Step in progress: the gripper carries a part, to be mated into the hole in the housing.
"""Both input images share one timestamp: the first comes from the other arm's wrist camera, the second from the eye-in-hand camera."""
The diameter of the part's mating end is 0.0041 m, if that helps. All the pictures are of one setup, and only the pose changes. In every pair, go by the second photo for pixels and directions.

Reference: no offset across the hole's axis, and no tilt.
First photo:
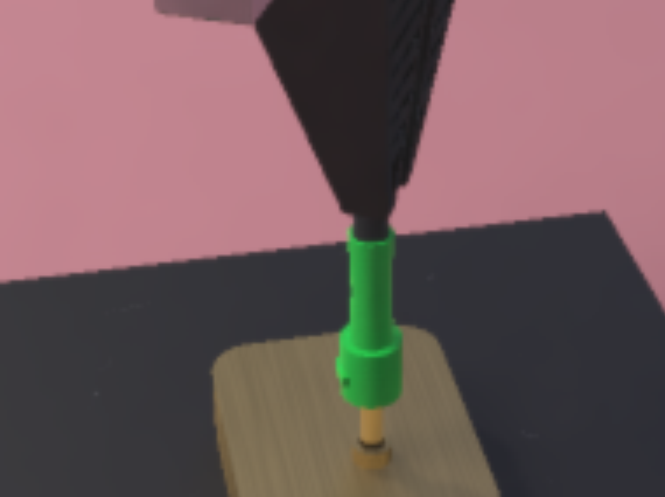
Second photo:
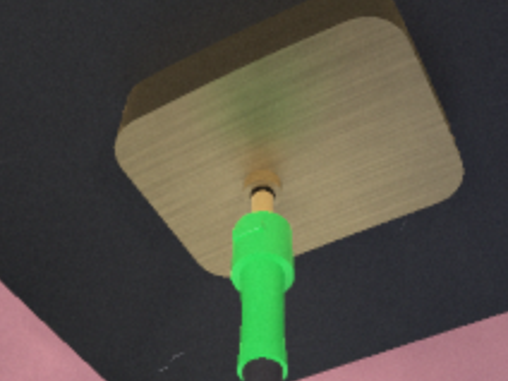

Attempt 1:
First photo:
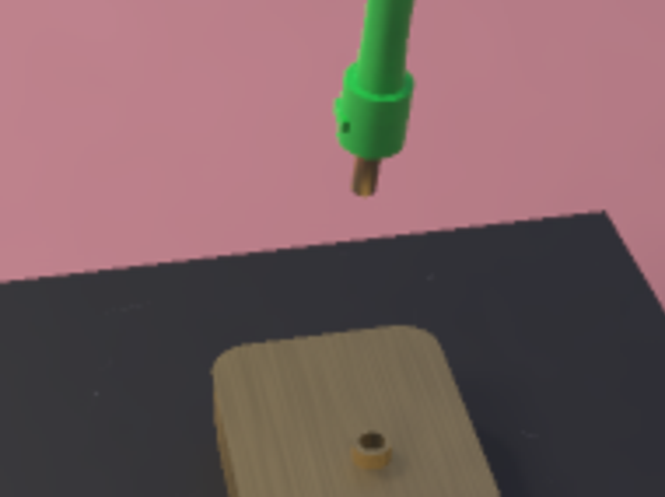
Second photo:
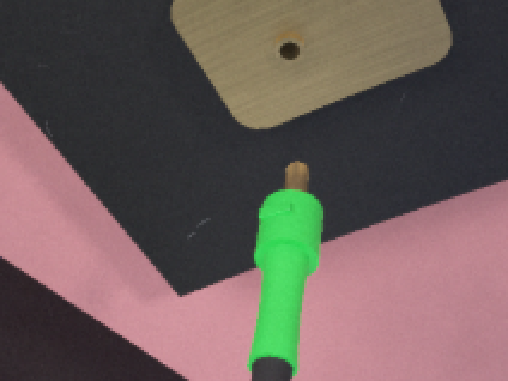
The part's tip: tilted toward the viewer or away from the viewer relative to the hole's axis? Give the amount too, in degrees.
8° toward
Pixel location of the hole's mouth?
(289, 51)

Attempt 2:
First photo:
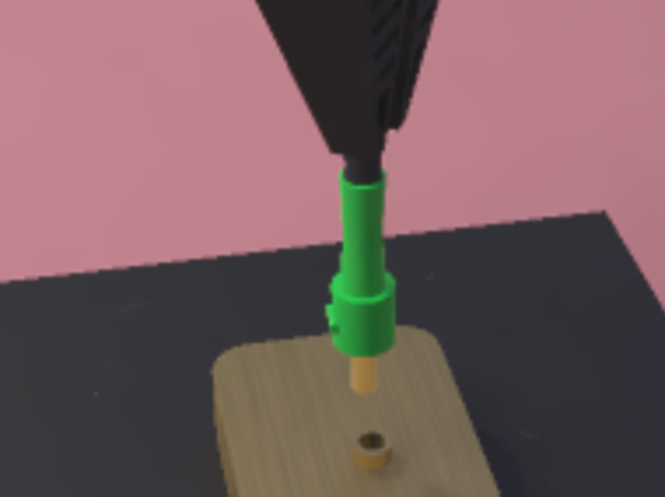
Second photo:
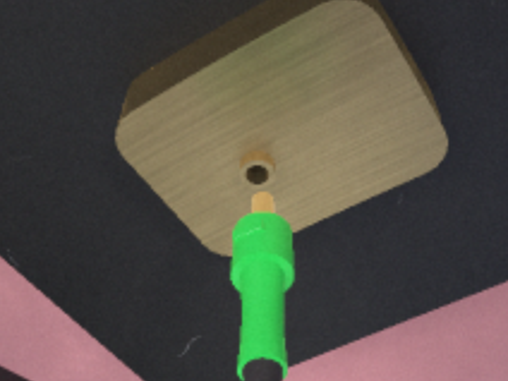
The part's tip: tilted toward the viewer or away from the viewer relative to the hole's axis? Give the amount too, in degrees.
0°
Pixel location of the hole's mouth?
(257, 174)

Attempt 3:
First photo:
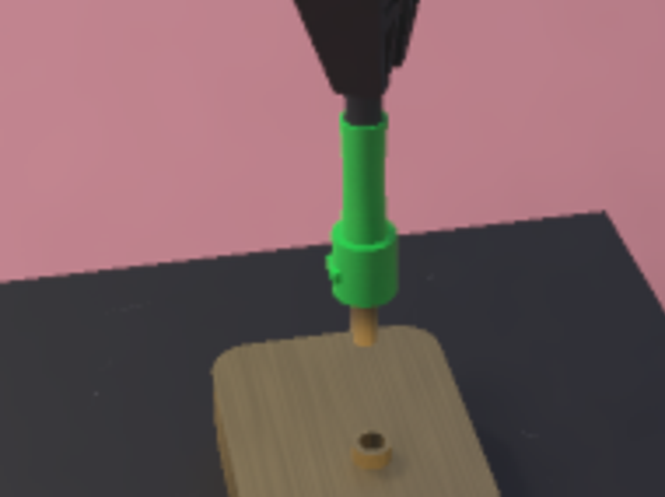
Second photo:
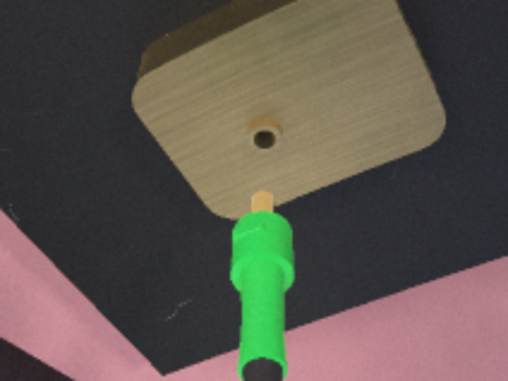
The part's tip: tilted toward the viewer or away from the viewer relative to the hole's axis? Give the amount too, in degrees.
0°
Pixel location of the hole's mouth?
(264, 139)
